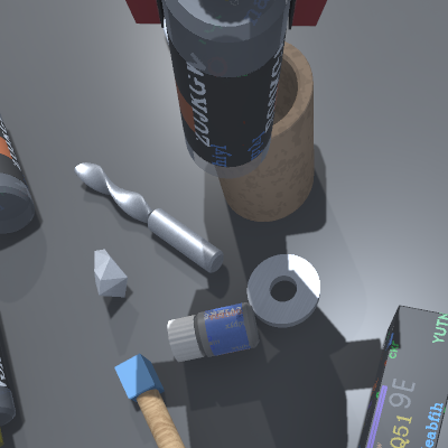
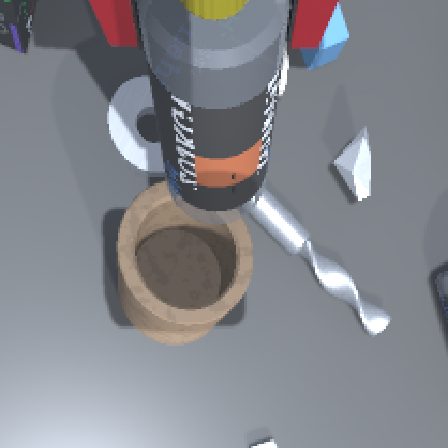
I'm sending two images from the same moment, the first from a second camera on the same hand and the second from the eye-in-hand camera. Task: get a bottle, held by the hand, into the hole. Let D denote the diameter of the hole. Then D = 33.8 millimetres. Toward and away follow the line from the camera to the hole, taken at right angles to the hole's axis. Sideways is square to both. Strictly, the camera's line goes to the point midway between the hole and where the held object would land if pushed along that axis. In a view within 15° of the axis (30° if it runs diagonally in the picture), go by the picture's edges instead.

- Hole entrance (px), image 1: (253, 89)
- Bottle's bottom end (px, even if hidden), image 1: (228, 138)
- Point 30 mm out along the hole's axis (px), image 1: (240, 7)
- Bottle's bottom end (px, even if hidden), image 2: (216, 178)
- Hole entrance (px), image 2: (187, 253)
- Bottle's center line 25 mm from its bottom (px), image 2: (215, 122)
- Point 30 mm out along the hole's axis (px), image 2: (200, 220)
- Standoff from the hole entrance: 3 mm
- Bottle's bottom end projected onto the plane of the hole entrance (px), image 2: (214, 183)
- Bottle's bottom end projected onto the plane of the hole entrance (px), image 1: (229, 145)
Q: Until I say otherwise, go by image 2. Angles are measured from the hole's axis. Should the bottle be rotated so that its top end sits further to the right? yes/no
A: yes
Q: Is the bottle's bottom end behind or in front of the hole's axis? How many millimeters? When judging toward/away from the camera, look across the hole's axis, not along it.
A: Behind, 24 mm
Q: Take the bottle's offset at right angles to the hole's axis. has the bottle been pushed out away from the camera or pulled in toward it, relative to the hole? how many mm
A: pushed out away from the camera, 24 mm
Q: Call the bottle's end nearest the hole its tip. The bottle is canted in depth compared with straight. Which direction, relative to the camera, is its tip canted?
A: Toward the camera
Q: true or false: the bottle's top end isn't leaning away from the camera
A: false
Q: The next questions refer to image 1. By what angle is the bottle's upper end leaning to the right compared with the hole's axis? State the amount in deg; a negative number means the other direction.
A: +9
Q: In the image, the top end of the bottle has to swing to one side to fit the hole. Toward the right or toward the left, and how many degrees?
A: Toward the left, 9°
